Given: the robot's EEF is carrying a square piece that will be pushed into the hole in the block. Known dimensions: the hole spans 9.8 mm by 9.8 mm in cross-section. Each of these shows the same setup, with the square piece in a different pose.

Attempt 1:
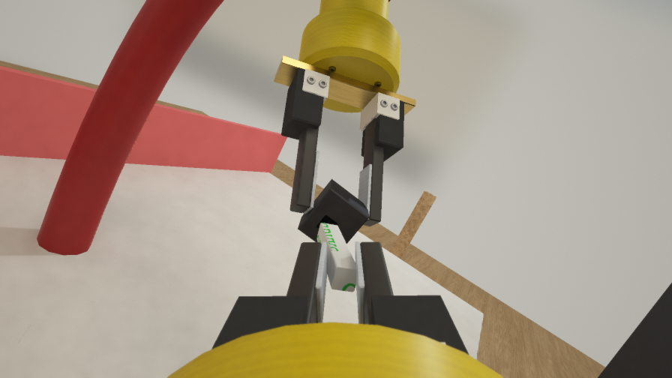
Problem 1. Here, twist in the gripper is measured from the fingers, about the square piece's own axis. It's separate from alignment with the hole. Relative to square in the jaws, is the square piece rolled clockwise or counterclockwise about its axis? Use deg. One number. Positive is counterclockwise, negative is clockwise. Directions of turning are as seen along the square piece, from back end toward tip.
-15
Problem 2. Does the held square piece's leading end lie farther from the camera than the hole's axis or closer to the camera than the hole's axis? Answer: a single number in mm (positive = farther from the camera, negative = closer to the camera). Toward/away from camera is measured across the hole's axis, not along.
-7.0
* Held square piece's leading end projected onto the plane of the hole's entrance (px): (329, 214)
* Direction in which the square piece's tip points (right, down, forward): [-0.16, -0.25, 0.95]
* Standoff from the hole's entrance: 29.6 mm

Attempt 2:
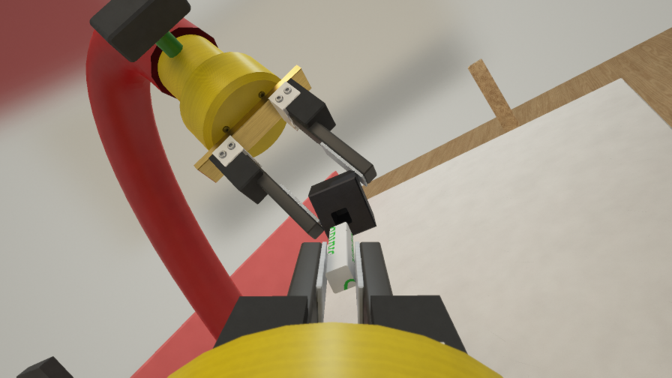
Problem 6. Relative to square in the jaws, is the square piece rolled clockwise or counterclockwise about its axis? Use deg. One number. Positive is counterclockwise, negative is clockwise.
22
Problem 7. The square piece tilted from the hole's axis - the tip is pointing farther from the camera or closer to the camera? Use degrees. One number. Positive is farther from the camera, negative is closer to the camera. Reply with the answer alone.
0
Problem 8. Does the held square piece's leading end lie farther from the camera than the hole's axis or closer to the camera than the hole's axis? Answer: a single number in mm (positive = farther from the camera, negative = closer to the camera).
-0.1
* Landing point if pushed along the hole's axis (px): (341, 217)
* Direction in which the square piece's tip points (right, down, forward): [0.02, -0.24, 0.97]
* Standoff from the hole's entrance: 24.1 mm

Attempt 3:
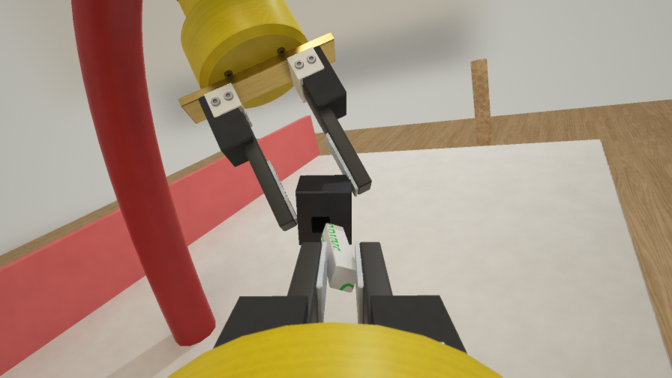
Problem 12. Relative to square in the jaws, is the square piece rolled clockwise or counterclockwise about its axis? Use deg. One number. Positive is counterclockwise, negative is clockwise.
-20
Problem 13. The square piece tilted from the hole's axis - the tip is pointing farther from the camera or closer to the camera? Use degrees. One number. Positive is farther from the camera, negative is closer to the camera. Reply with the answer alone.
10
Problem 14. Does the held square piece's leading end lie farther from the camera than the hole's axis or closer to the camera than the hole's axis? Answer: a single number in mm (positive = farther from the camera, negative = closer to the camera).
-0.8
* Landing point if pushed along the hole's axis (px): (332, 224)
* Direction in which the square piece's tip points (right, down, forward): [-0.10, -0.24, 0.97]
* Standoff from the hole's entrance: 9.5 mm

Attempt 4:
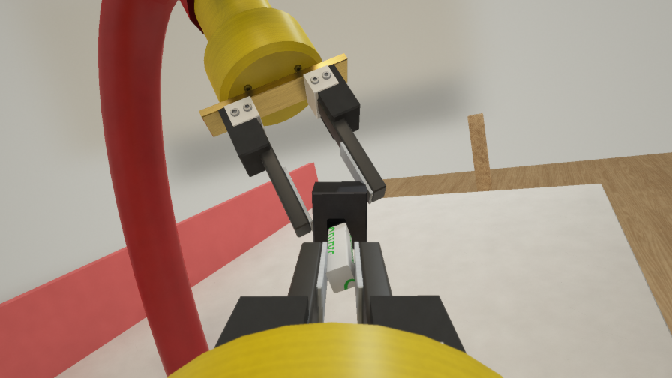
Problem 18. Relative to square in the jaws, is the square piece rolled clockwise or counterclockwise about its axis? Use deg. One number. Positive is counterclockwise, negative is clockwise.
20
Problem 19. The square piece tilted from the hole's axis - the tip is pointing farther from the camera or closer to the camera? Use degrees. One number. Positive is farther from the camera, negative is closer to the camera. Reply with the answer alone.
1
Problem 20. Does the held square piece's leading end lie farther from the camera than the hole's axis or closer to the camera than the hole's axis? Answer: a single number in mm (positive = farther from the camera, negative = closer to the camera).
0.1
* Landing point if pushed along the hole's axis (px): (340, 227)
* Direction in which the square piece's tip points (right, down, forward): [0.00, -0.23, 0.97]
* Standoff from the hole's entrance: 8.5 mm

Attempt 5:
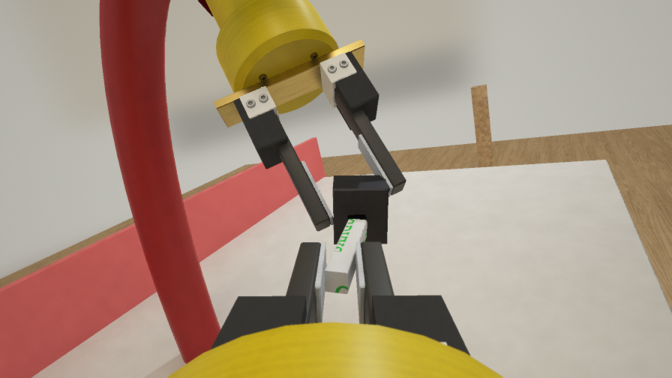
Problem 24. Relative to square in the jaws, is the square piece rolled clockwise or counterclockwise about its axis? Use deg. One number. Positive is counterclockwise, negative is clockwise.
0
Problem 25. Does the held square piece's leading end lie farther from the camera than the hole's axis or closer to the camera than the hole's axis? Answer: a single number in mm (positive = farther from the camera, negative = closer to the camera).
-1.8
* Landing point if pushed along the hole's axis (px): (356, 220)
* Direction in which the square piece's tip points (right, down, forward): [0.22, -0.33, 0.92]
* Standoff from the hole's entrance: 9.7 mm

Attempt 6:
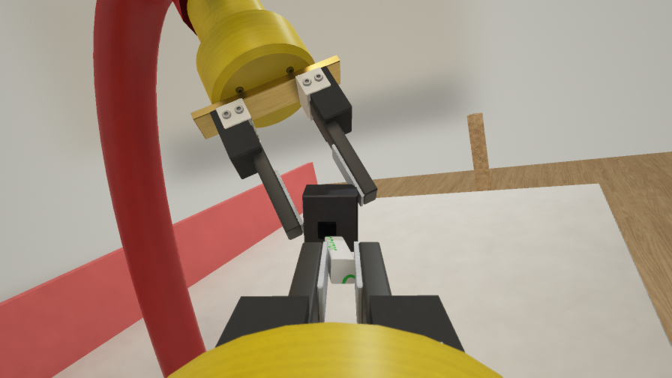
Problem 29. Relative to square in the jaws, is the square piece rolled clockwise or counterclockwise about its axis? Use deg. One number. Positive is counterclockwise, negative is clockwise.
-3
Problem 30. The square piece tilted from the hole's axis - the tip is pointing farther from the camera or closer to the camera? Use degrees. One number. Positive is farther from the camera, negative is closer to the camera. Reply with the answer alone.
13
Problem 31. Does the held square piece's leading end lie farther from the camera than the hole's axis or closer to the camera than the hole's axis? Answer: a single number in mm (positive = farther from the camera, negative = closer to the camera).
4.5
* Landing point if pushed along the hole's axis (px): (334, 238)
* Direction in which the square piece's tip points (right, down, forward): [-0.08, -0.05, 1.00]
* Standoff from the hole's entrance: 9.0 mm

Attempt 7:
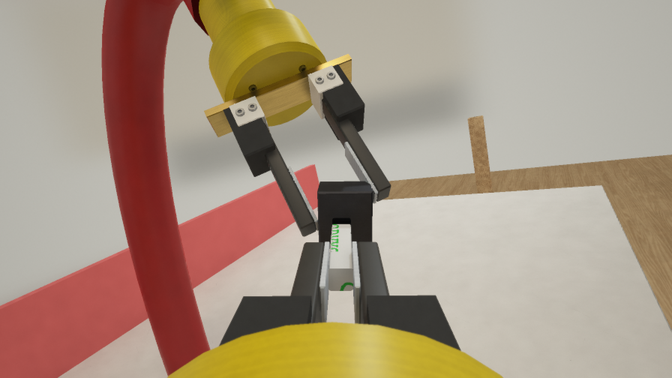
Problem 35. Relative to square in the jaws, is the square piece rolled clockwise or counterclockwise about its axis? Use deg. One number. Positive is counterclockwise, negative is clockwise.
0
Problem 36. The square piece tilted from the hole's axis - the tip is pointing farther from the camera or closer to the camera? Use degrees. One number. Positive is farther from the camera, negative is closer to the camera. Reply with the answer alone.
0
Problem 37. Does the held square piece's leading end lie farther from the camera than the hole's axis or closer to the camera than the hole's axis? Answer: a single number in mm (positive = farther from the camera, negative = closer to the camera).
0.0
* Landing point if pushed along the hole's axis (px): (341, 226)
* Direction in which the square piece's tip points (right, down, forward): [0.02, -0.25, 0.97]
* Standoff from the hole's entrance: 9.1 mm

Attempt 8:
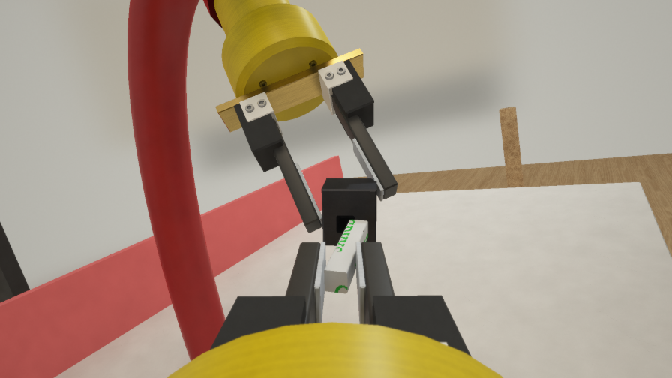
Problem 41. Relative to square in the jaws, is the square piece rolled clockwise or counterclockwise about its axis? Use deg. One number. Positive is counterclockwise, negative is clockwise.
0
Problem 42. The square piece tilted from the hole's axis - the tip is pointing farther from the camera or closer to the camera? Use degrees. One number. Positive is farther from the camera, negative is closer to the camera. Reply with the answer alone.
-4
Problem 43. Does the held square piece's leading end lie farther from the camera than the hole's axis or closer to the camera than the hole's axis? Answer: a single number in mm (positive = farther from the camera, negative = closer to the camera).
-2.4
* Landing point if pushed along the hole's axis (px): (359, 222)
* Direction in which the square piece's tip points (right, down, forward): [0.24, -0.31, 0.92]
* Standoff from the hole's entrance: 9.7 mm
